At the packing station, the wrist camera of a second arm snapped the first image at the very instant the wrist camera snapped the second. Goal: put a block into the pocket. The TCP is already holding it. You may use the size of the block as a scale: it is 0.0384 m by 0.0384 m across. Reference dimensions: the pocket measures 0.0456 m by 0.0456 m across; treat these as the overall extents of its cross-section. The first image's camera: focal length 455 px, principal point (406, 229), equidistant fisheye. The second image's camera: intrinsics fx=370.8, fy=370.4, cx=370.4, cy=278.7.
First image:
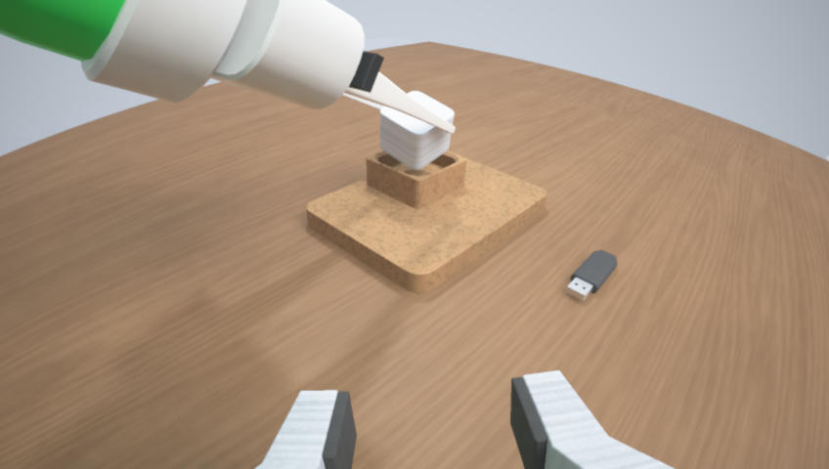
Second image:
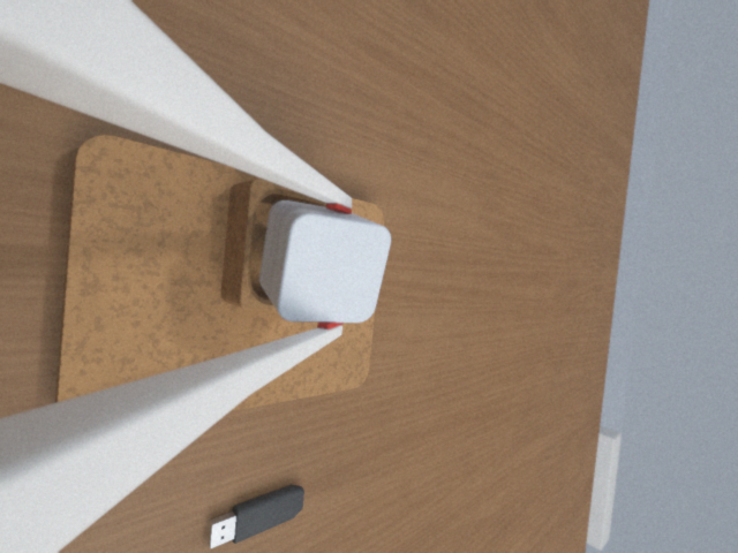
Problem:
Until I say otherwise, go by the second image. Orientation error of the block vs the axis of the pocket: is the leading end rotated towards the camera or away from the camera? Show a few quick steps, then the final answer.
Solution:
Leading end at (309, 250)
30 mm back along its center line: (336, 272)
If it were straight, that would be at (354, 253)
The difference has a component of 14.3 px towards the camera
At about 2.19 px/mm, that's 14.3 / 2.19 = 6.5 mm
Its rear end leans asin(6.5 / 30) = 13° that way, so its leading end points away from the camera
Answer: Away

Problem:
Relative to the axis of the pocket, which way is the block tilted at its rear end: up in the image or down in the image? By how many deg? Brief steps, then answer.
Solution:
Leading end at (309, 250)
30 mm back along its center line: (336, 272)
If it were straight, that would be at (354, 253)
The difference has a component of 19.6 px down in the image
At about 2.78 px/mm, that's 19.6 / 2.78 = 7.1 mm
Its rear end leans asin(7.1 / 30) = 14° that way, so its leading end points up in the image
Answer: 14° down

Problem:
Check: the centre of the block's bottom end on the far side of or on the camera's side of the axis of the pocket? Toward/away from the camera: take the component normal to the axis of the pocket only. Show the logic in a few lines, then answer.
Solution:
The second image: leading end at (309, 250), pocket at (303, 250)
The first image: leading end at (414, 146), pocket at (416, 157)
Let g be the gap along the axis, d the offset away from the second image's camera, and s the offset downward in the second image
s ≈ -0.2 mm
In the second image it looks 2.4 mm out along the axis: 0.52 g + 0.85 d = 2.4
In the first image it looks 7.8 mm out along the axis: 0.92 g + 0.31 d - 0.25 s = 7.8
Solving: g = 9.4 mm, d = -2.9 mm
Answer: Camera's side

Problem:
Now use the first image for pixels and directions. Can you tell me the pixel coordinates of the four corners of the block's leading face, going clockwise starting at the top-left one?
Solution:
(376, 145), (412, 123), (451, 147), (416, 172)

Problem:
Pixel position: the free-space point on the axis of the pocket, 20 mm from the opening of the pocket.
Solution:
(417, 131)

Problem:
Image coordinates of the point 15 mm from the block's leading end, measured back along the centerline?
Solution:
(415, 129)

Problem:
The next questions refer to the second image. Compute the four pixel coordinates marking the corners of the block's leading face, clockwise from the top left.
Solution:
(272, 199), (357, 214), (340, 294), (258, 289)

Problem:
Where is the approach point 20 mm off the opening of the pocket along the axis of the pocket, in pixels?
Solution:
(329, 252)

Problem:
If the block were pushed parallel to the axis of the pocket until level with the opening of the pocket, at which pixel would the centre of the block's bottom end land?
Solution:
(297, 250)

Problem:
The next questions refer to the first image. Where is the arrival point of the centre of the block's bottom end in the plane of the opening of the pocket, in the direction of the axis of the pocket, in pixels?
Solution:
(413, 158)

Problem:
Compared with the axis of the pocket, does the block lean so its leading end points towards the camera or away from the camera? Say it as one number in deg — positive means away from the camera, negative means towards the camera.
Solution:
18

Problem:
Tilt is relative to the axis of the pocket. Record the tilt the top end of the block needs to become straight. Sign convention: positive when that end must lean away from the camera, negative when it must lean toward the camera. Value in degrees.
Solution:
18°
